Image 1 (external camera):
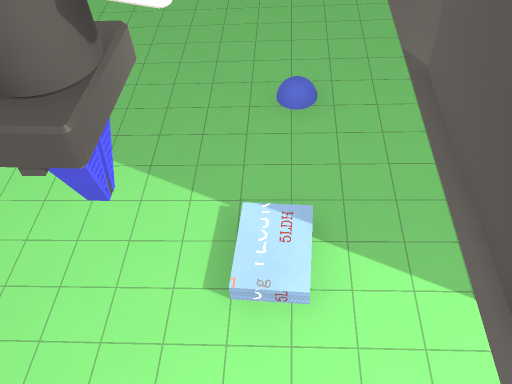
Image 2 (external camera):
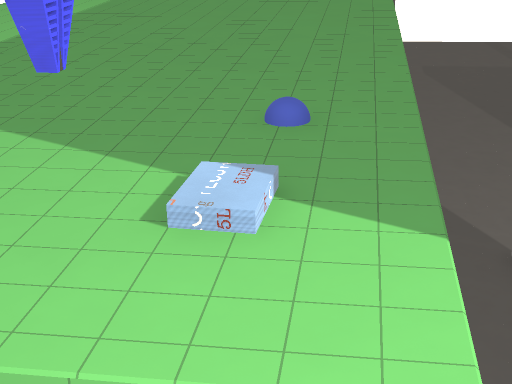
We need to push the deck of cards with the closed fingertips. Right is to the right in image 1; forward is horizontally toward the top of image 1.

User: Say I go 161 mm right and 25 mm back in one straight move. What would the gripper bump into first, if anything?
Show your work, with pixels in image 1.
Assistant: Path of the gripper's tip: [101, 193] to [354, 212]
Height above the table: 102 mm to 102 mm
Nothing is in the way.
Answer: Nothing
